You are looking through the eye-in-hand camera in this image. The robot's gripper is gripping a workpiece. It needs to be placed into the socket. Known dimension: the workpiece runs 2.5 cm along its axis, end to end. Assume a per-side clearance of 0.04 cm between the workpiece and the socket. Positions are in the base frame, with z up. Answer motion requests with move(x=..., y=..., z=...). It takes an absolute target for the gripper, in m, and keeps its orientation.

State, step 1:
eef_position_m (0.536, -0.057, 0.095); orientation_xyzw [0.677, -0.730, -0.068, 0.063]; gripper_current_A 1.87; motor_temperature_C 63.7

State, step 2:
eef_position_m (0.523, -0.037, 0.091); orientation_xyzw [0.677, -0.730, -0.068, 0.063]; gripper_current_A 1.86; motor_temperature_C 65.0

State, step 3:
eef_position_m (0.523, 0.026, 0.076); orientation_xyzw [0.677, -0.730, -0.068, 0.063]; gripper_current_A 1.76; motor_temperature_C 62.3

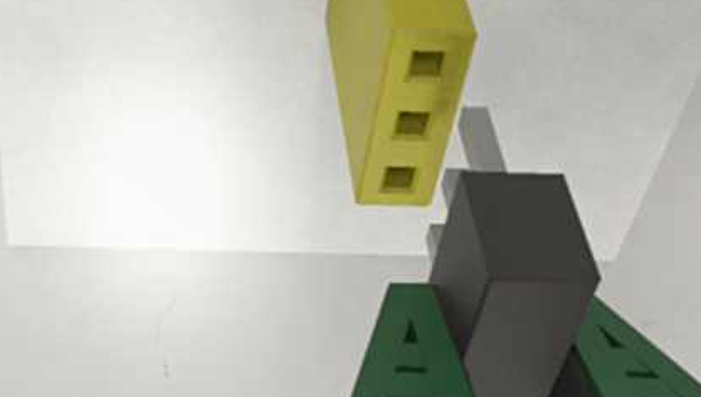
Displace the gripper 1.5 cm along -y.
move(x=0.523, y=0.011, z=0.076)
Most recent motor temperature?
62.3 C
